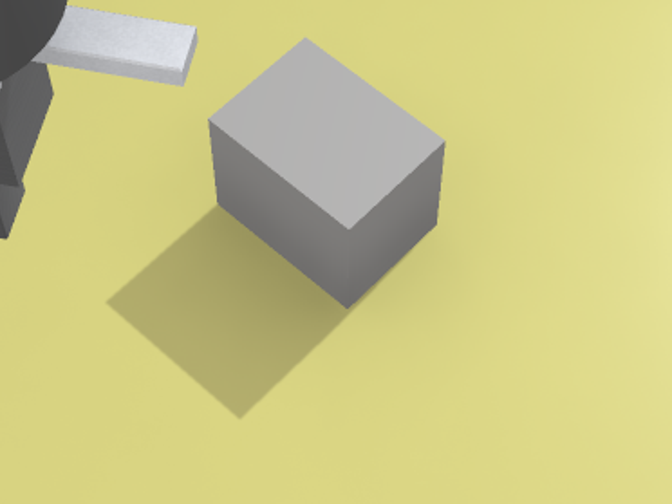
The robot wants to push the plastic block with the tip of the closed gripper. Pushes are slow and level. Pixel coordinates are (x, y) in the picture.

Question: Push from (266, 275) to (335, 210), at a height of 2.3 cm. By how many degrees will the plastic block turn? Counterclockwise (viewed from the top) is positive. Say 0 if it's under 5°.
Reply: 23
